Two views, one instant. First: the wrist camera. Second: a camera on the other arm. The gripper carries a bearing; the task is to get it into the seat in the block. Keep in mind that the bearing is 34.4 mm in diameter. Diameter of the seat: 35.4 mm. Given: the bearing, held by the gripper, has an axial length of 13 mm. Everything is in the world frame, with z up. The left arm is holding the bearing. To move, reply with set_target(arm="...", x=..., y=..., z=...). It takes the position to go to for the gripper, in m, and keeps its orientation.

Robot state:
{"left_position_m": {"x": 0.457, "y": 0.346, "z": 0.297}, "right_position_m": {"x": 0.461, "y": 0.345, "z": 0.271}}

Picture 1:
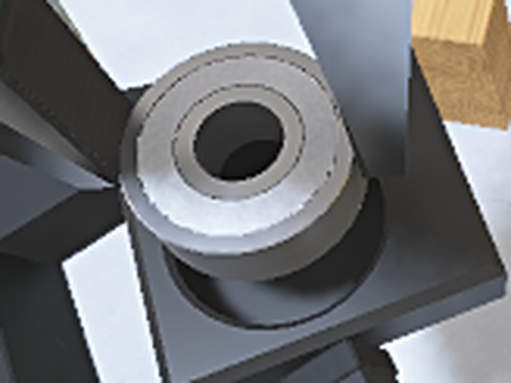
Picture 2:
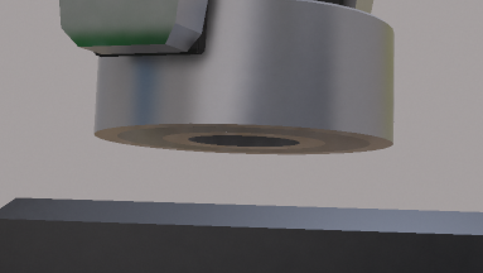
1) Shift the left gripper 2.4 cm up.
set_target(arm="left", x=0.457, y=0.346, z=0.321)
